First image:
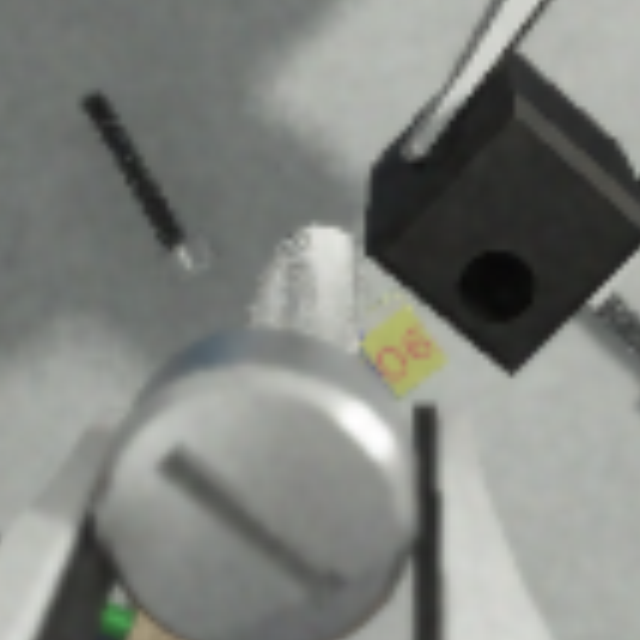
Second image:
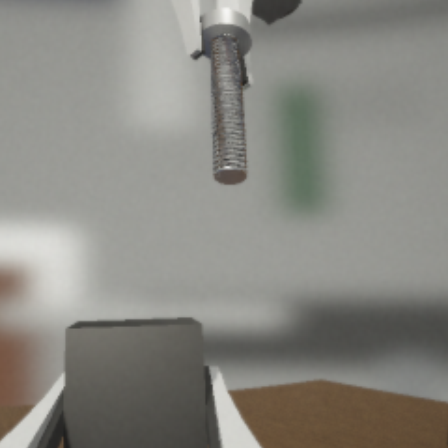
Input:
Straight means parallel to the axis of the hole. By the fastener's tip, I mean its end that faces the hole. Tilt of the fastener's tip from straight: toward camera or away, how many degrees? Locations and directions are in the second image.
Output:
Away, 4°
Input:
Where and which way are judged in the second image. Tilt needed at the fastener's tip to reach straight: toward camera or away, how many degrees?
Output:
Toward, 4°
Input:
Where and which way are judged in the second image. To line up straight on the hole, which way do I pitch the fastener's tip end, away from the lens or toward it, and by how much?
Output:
Toward the lens, 4°
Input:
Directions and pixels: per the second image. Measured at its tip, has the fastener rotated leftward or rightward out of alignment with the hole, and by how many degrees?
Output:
Leftward, 4°
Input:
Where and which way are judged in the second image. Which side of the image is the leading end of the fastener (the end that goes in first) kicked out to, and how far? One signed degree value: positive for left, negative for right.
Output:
4°
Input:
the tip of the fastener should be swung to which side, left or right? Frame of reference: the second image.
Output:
right
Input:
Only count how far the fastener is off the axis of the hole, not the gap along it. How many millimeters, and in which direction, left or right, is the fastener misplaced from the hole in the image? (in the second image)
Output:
27.5 mm, right
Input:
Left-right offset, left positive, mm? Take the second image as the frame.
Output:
-27.5 mm
